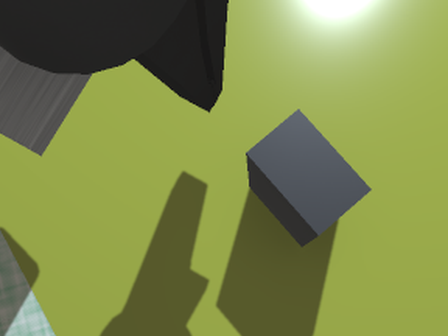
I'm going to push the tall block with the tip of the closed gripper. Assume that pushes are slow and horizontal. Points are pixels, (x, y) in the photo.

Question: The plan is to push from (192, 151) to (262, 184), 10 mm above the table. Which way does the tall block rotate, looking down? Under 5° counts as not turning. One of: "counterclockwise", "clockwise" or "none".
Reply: none
